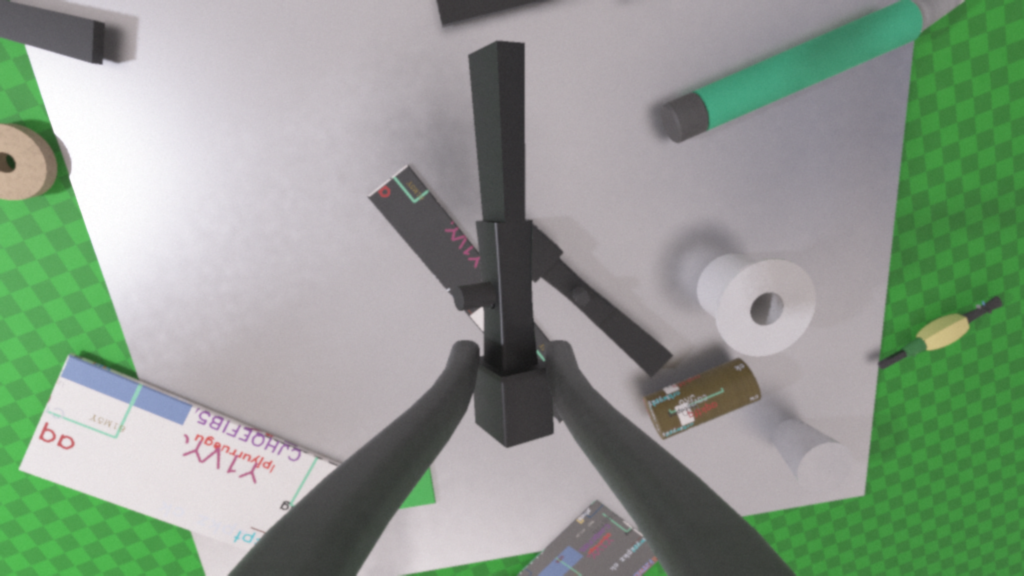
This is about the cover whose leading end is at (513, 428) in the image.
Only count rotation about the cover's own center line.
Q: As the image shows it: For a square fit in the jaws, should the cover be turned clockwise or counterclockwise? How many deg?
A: 29° clockwise
